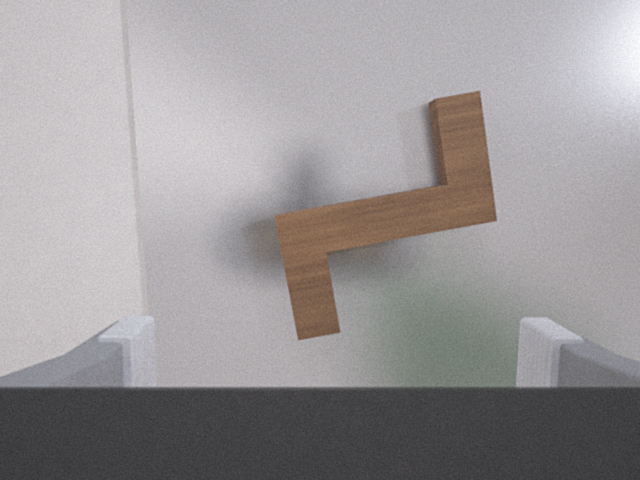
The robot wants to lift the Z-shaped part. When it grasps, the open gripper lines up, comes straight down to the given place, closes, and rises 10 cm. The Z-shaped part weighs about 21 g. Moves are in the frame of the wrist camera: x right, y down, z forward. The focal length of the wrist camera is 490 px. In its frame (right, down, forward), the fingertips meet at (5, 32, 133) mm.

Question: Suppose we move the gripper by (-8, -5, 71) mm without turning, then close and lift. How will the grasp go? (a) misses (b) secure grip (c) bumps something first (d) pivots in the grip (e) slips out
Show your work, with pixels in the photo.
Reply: Open fingertips: (193, 304) and (429, 305)
Their height above the table: 15 mm
Way in: clear.
Between the pads: nothing. They close 3 mm short of it.
Answer: a

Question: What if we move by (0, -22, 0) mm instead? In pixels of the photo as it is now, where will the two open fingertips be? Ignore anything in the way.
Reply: (155, 274) and (517, 276)

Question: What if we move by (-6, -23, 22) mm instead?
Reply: (160, 266) and (469, 269)
